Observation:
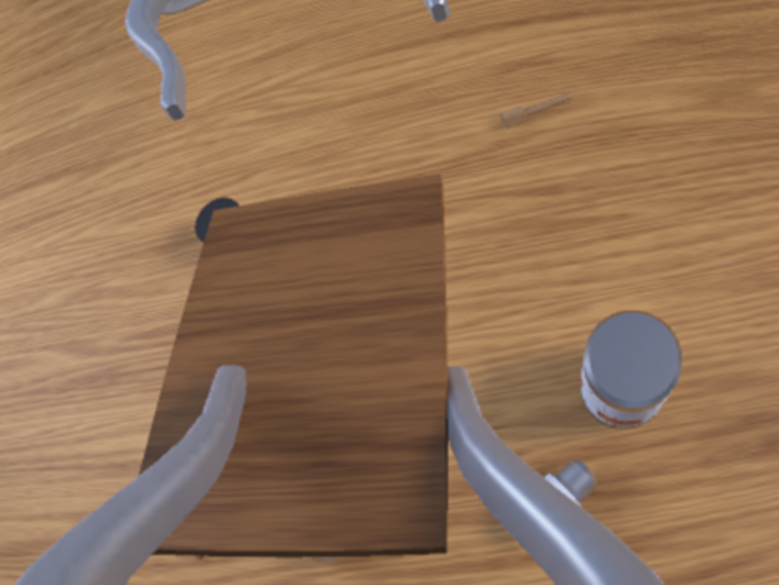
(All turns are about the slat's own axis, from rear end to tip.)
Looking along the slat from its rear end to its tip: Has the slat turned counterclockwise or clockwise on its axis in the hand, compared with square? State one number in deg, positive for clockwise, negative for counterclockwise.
-15
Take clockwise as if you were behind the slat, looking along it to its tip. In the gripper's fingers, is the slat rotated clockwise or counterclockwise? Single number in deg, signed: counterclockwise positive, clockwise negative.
15
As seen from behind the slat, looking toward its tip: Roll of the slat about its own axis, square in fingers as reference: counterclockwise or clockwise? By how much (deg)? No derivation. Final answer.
15° counterclockwise
